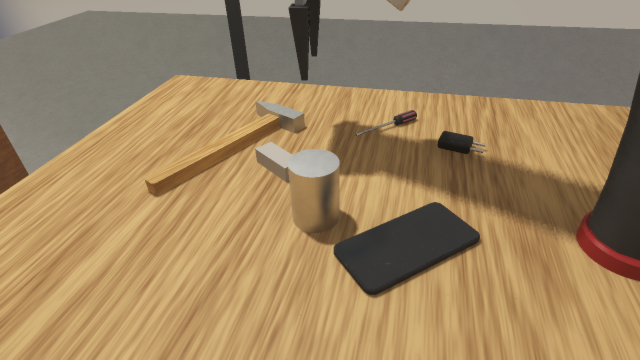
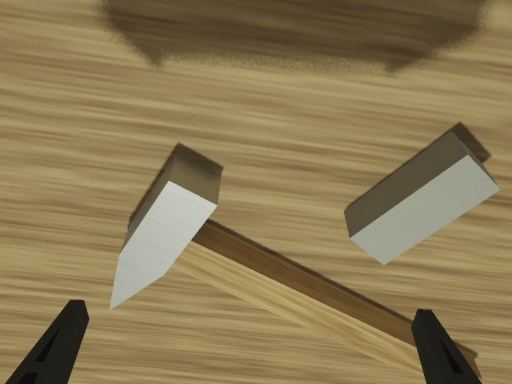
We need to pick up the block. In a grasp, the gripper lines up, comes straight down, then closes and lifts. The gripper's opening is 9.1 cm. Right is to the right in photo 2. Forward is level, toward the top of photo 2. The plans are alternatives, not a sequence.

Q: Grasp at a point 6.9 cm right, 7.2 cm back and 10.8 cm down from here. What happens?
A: It slips out as the fingers close.

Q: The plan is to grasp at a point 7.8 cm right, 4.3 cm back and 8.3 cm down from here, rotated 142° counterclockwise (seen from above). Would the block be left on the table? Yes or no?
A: Yes

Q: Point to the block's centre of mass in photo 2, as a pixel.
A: (415, 201)

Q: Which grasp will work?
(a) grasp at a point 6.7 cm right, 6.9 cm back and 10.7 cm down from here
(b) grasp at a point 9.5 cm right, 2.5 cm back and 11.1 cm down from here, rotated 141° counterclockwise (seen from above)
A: (b)

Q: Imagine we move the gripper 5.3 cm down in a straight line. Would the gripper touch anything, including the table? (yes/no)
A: no

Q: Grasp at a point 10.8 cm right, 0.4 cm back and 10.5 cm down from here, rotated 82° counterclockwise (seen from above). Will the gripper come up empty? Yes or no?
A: Yes

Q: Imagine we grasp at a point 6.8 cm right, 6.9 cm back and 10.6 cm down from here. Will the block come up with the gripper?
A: No

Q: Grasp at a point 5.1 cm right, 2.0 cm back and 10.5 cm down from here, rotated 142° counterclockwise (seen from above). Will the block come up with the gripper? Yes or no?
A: No

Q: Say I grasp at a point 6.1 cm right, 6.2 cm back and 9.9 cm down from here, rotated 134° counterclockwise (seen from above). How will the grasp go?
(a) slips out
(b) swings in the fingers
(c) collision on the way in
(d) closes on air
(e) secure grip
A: e

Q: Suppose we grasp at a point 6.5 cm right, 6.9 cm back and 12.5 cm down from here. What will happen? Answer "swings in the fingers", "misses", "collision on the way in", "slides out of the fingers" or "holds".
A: collision on the way in

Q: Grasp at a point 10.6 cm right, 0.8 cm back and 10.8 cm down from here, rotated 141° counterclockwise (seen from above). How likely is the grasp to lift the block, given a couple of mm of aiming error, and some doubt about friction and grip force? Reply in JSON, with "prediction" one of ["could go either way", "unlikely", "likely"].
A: {"prediction": "could go either way"}

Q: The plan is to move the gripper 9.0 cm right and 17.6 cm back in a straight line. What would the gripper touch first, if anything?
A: Nothing
